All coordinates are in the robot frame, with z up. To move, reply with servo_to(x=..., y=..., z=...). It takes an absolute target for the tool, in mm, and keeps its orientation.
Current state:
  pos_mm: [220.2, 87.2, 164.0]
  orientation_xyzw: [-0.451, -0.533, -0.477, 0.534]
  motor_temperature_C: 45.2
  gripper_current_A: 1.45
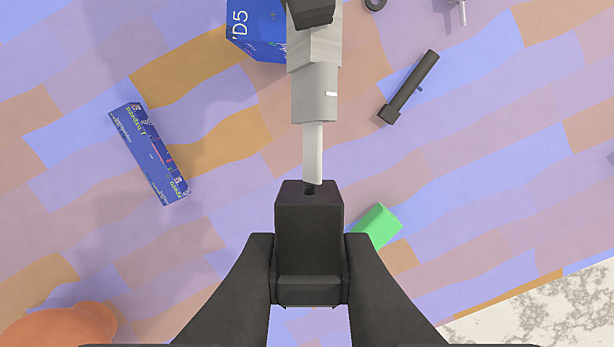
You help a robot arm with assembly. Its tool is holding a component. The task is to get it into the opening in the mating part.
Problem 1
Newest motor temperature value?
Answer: 45.2 C
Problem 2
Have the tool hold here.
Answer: servo_to(x=220.2, y=87.2, z=164.0)
